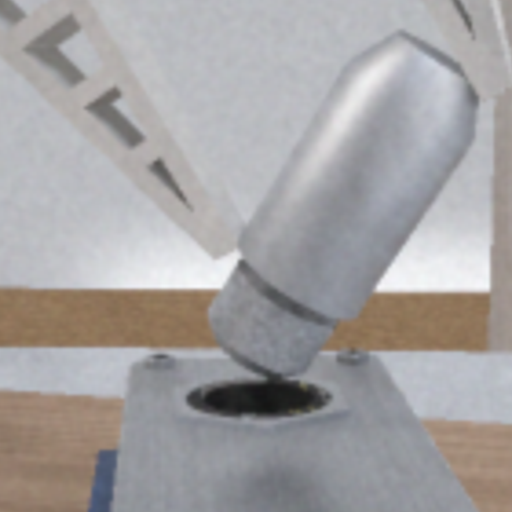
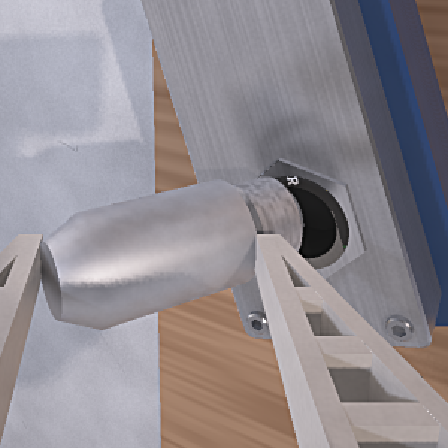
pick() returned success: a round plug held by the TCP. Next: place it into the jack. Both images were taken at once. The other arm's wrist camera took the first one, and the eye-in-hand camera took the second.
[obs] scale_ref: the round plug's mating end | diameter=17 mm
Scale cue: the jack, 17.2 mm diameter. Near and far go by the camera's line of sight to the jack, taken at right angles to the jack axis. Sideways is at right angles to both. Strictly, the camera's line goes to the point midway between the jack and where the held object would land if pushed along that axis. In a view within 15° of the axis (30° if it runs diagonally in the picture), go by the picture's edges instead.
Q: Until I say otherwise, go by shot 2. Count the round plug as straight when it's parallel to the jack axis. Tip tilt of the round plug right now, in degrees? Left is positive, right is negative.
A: -29°
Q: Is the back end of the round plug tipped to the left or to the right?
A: left
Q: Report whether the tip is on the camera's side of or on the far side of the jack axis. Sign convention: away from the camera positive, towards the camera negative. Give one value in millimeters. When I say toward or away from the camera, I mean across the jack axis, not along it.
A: -5.3
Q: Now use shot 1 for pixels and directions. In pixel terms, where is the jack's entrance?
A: x=258, y=397
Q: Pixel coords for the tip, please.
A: x=249, y=352
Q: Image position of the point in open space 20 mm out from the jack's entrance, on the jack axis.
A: x=257, y=268
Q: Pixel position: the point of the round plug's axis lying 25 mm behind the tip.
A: x=338, y=213
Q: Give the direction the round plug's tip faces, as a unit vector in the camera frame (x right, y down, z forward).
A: [-0.50, 0.79, 0.34]
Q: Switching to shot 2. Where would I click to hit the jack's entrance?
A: x=297, y=223
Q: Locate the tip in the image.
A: x=284, y=214
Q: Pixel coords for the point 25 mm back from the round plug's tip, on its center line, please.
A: x=179, y=244
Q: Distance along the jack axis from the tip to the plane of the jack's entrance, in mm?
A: 8.6 mm
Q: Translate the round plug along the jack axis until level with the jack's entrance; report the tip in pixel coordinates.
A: x=297, y=197
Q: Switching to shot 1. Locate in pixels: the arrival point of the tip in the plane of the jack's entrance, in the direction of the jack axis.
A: x=249, y=408
